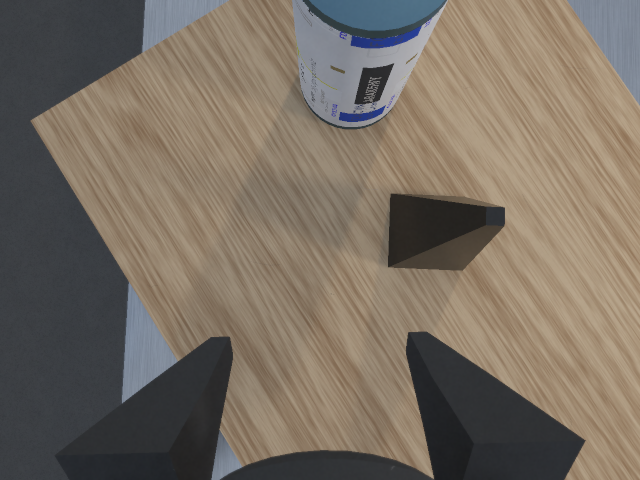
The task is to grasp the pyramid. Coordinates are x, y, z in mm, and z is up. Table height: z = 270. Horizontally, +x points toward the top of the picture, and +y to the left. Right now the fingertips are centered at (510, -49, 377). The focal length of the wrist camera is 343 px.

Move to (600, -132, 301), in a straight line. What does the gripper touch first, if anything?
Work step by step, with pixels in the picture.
Path of the gripper's tip: (319, 343) to (448, 168)
Height above the table: 107 mm to 31 mm
After 63 mm, a finger hits the pyramid at (476, 236).
Answer: The pyramid

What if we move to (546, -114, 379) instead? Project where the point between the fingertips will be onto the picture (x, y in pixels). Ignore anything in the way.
(481, 251)

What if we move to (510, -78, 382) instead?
(394, 346)

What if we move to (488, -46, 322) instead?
(313, 357)

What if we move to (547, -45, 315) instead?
(312, 251)

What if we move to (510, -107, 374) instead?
(462, 341)

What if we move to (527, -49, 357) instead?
(319, 293)
